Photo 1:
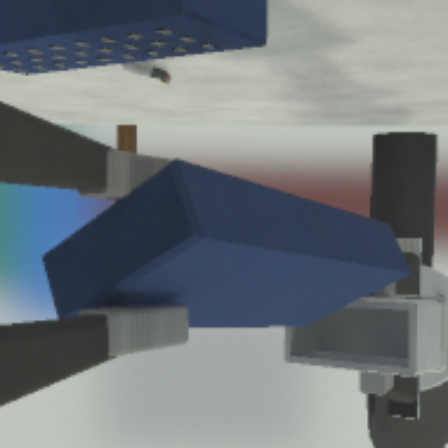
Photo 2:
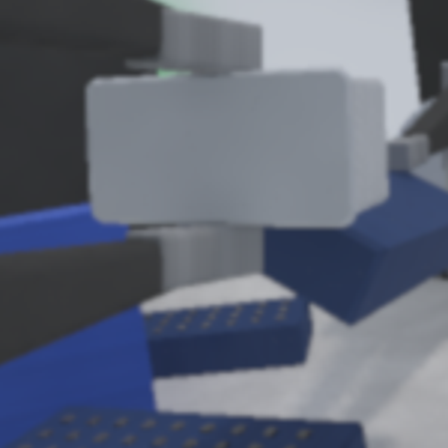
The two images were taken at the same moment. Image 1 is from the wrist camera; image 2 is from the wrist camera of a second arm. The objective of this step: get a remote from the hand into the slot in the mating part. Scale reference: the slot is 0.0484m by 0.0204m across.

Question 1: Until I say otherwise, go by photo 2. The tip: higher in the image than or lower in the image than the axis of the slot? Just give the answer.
Lower
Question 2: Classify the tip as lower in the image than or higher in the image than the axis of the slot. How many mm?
21.0 mm lower
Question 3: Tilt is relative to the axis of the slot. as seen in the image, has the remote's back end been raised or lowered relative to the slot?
it's been lowered.
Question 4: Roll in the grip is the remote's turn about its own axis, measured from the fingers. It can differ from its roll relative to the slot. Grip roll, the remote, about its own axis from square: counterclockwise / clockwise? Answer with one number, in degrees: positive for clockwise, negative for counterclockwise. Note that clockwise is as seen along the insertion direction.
-27
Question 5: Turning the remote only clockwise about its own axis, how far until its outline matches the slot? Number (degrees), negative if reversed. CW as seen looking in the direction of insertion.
27
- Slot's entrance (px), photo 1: (346, 334)
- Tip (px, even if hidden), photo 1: (346, 277)
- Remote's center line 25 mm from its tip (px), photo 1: (315, 273)
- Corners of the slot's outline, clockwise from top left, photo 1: (290, 304), (409, 310), (408, 367), (290, 356)
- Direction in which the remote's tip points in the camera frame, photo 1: [0.59, 0.08, 0.80]
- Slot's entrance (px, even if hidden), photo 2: (268, 142)
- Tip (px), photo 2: (276, 237)
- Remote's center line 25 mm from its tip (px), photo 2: (315, 227)
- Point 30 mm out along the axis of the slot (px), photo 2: (315, 136)
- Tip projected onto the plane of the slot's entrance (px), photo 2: (274, 238)
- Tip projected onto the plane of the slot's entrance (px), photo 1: (347, 277)
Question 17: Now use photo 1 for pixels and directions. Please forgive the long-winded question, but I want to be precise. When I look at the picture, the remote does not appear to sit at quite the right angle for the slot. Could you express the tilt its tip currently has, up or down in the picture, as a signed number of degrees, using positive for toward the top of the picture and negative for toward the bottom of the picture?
-3°
